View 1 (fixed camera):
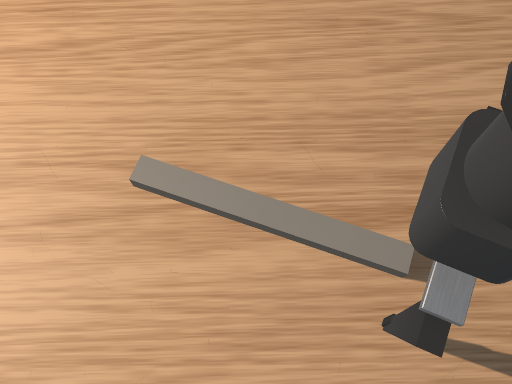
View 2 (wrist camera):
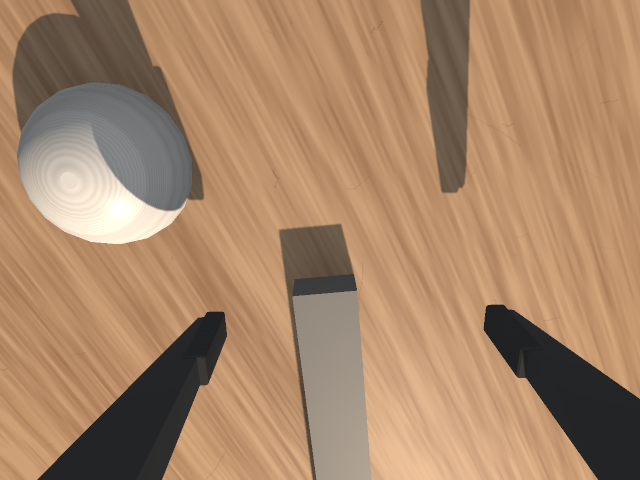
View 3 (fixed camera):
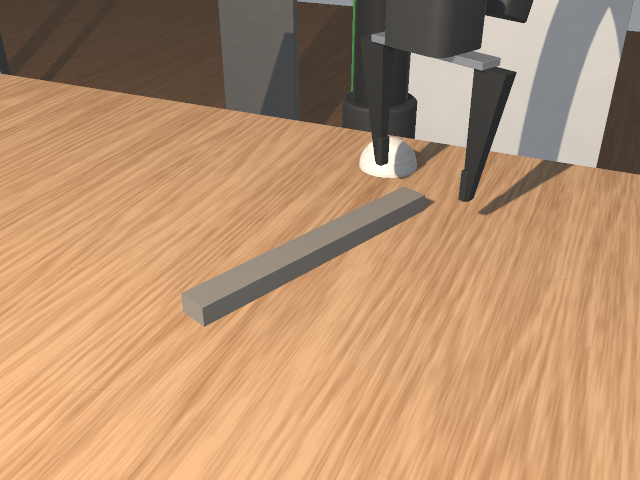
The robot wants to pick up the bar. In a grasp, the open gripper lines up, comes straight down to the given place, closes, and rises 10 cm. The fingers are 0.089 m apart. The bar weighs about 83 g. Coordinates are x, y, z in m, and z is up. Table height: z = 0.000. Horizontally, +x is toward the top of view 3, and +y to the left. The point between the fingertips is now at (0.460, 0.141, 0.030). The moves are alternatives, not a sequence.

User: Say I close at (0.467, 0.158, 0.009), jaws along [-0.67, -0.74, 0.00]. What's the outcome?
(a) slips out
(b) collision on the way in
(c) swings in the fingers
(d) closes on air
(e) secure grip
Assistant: e

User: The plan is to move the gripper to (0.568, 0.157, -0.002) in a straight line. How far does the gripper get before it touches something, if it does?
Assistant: About 0.045 m

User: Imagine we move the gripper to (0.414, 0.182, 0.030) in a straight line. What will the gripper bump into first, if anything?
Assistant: Nothing

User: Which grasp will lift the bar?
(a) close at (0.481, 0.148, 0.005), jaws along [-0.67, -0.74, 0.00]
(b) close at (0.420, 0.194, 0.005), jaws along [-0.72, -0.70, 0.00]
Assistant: (b)

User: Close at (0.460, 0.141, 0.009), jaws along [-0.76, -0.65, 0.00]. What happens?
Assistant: It's held firmly, and lifts cleanly.

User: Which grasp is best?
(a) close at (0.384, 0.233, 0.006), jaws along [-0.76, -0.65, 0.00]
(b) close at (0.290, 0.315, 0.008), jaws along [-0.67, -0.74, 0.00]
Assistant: (a)

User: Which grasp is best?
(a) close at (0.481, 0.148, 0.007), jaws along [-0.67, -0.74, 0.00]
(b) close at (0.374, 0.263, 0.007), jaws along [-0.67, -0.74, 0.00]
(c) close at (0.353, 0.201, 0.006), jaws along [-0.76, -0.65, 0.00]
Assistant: (b)

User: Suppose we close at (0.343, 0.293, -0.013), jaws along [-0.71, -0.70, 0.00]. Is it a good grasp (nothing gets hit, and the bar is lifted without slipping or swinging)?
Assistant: No

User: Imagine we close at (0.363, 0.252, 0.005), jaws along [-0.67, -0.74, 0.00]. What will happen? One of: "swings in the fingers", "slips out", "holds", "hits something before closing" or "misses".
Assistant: holds
